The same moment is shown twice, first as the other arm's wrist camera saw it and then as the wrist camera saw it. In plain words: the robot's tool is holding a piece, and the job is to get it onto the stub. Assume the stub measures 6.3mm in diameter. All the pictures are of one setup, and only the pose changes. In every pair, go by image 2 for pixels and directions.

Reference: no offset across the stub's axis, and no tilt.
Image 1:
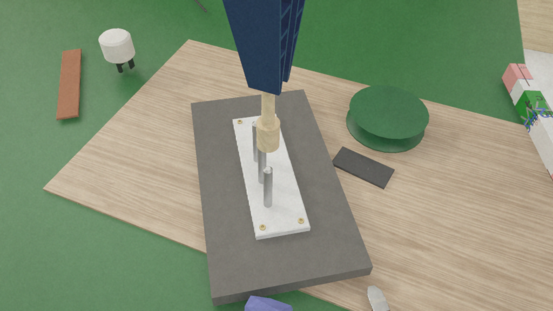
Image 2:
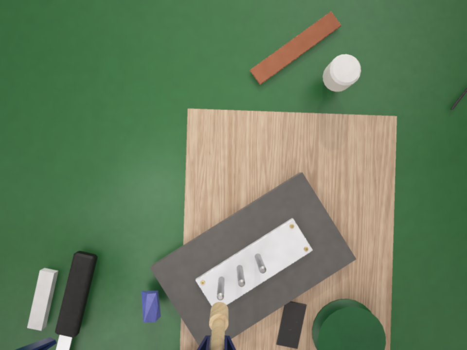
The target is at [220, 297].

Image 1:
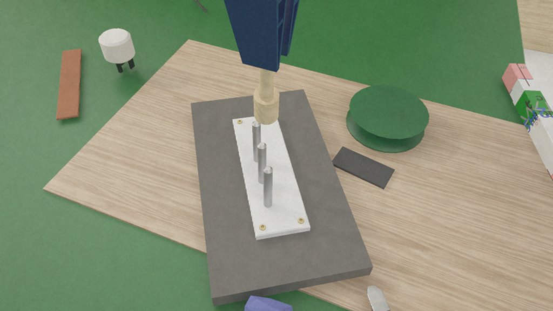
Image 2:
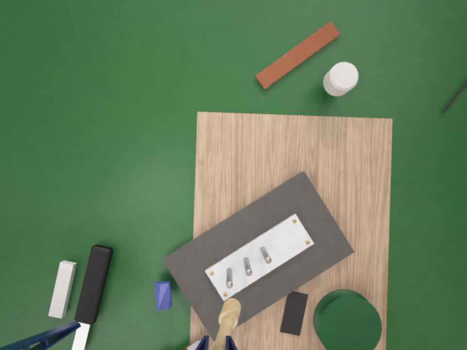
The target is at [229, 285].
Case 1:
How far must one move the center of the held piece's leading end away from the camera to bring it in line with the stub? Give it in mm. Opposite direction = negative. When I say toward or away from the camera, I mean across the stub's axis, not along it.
1.8

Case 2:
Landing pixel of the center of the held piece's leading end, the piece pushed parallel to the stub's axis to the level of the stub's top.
[231, 283]

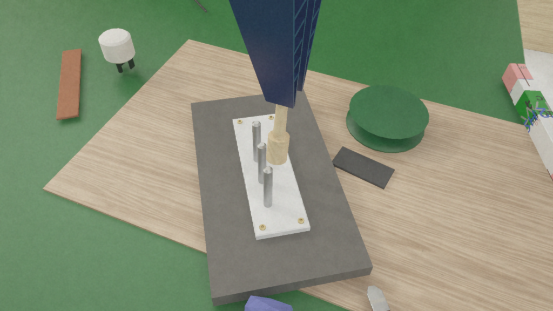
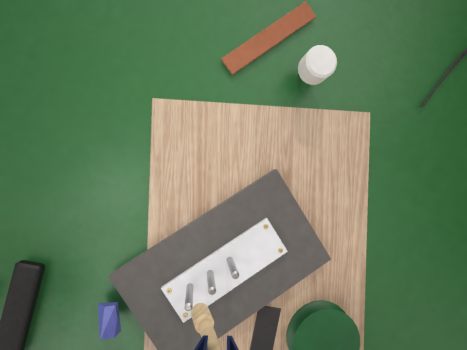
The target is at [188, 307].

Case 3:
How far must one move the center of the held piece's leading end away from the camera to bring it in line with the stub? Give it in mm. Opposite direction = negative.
-2.4

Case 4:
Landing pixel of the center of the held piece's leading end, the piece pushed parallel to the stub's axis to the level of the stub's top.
[199, 310]

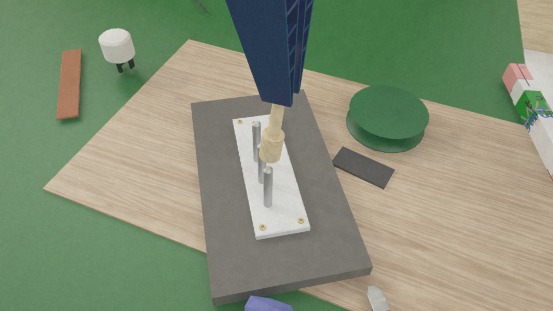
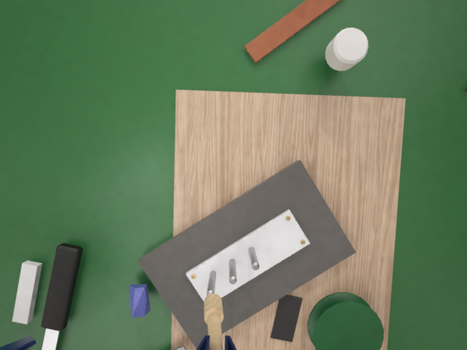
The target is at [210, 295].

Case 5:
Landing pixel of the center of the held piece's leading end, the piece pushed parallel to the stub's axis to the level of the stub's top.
[213, 295]

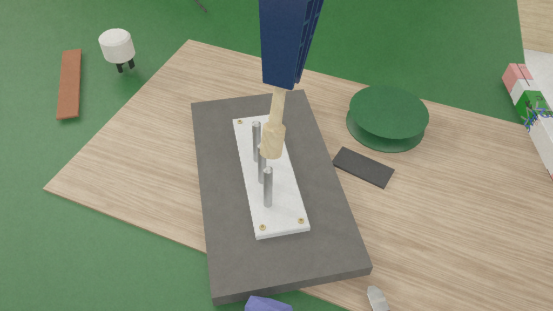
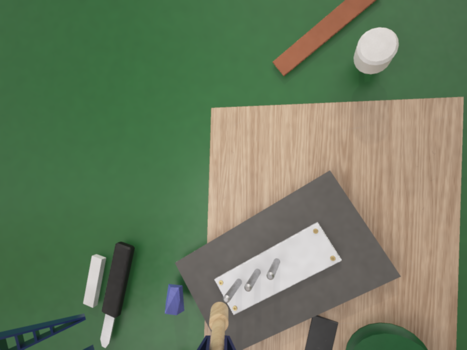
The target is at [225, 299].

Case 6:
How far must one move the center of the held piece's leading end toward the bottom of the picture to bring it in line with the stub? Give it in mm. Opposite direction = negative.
-1.8

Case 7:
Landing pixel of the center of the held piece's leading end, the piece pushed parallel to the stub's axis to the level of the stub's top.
[225, 301]

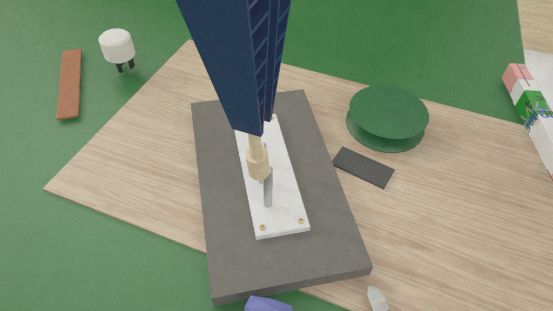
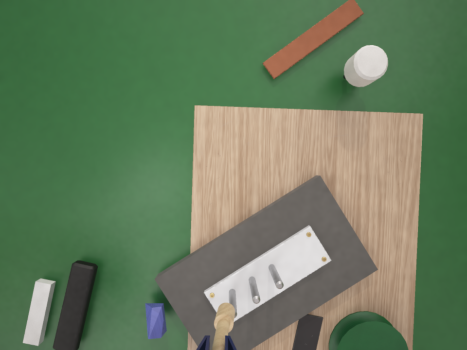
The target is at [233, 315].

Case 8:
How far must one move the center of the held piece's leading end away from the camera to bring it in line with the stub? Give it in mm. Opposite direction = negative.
4.0

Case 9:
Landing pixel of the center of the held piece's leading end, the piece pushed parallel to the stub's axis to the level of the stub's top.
[226, 310]
